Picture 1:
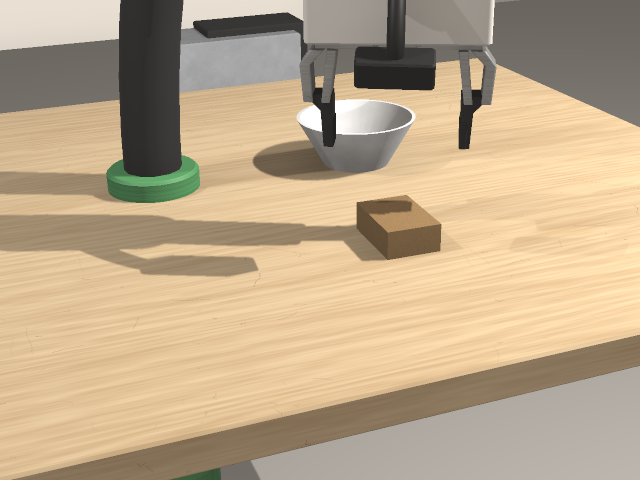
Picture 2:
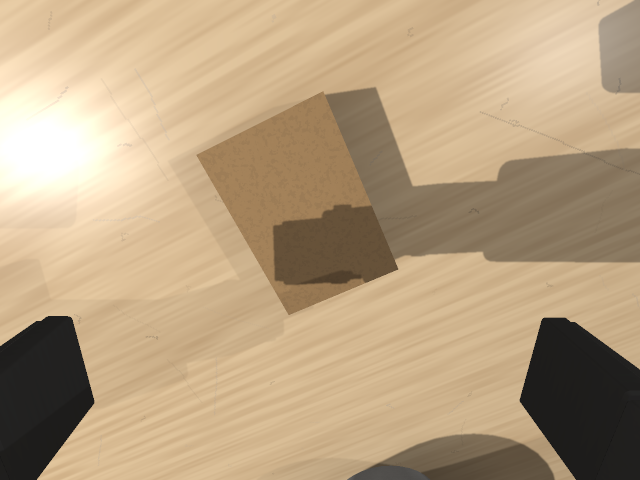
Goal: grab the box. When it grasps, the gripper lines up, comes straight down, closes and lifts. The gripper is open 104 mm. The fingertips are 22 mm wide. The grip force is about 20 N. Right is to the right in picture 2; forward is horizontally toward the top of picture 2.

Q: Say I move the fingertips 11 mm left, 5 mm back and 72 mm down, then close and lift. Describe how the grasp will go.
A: It's held firmly, and lifts cleanly.

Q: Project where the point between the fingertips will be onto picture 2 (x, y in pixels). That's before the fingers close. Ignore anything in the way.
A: [285, 258]

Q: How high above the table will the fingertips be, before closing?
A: 8 mm

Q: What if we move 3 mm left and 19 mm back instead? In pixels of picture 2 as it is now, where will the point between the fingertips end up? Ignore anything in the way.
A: [298, 421]

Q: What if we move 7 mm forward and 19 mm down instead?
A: [310, 295]

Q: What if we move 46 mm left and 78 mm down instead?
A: [207, 244]
